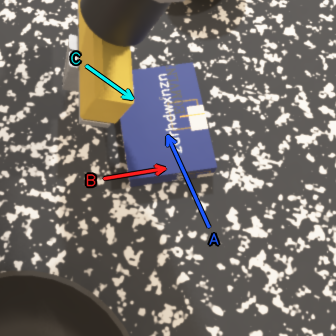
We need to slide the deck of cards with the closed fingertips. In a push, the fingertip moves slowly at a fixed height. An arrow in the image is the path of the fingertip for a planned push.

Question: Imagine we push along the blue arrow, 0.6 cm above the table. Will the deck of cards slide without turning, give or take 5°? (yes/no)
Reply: yes
